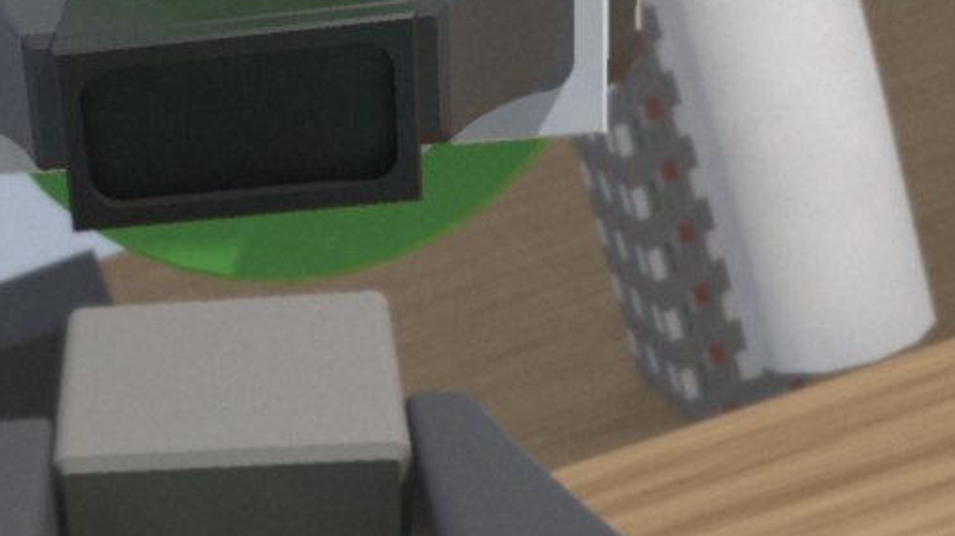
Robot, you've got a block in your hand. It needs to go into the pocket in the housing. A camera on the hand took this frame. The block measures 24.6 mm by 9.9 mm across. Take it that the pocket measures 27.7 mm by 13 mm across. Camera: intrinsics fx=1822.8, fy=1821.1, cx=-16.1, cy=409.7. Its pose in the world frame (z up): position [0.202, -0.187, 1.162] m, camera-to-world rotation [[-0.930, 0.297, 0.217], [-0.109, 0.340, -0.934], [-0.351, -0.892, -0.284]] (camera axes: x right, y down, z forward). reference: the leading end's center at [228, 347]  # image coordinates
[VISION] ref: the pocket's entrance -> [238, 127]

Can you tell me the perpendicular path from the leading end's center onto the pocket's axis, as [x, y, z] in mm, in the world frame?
[-4.6, 0.8, 9.4]

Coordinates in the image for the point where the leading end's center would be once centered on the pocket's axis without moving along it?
[247, 221]

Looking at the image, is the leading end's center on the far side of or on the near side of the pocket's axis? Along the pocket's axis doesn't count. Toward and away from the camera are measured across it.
far side

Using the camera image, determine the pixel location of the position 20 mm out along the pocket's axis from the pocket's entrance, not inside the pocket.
[245, 195]

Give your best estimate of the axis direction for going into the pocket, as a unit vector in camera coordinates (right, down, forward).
[0.10, -0.41, 0.91]

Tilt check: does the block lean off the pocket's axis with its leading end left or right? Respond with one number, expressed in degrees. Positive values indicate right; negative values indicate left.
+1.3

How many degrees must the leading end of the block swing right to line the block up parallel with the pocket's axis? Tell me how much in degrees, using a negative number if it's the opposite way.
-1.3

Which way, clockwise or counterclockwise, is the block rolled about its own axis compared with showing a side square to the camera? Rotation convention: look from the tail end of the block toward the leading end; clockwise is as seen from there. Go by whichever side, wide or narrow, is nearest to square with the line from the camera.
counterclockwise

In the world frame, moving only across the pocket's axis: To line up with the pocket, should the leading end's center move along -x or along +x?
-x

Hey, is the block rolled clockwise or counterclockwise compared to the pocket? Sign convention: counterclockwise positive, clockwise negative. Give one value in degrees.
-1.0

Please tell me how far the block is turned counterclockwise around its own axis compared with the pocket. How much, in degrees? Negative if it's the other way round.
-1.0

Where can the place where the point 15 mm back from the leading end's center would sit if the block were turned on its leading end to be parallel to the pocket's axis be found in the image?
[232, 427]

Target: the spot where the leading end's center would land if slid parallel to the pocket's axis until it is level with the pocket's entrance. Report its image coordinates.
[222, 237]

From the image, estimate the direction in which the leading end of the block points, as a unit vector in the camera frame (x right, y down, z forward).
[0.10, -0.58, 0.81]

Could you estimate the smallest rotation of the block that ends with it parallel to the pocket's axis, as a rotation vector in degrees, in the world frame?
[10, 0, 4]

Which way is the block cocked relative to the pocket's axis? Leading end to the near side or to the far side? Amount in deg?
near side, 11.0°

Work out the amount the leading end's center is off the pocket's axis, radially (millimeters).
10.4 mm
